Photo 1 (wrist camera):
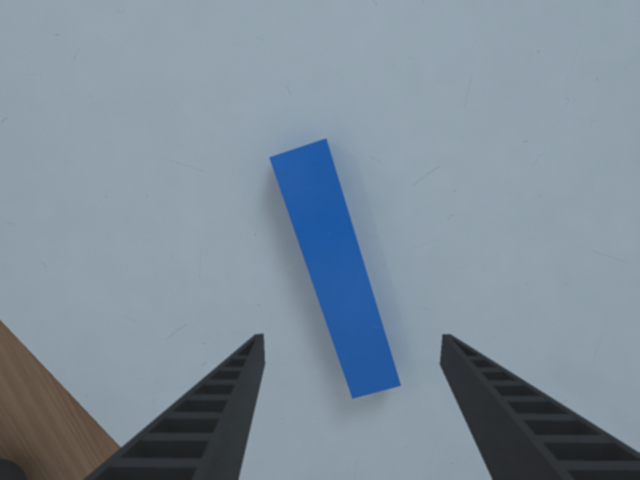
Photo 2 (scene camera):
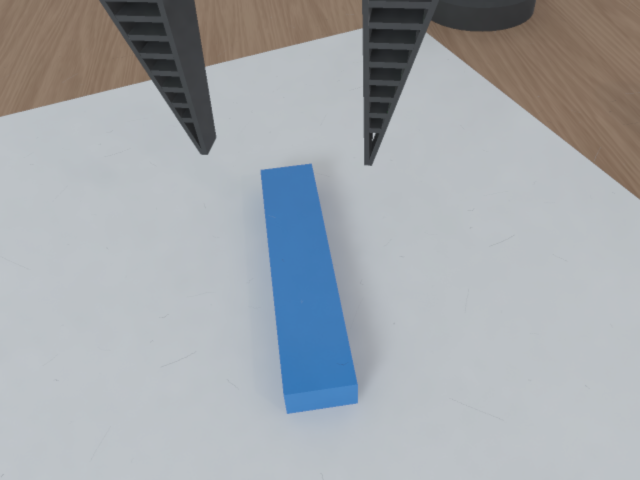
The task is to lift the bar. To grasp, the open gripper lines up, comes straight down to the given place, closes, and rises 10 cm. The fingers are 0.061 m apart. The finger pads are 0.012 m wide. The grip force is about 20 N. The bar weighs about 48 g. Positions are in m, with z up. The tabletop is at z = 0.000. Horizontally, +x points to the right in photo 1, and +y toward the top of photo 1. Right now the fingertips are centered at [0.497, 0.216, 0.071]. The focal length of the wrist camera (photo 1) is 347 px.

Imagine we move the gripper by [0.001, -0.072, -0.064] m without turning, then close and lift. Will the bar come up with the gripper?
No
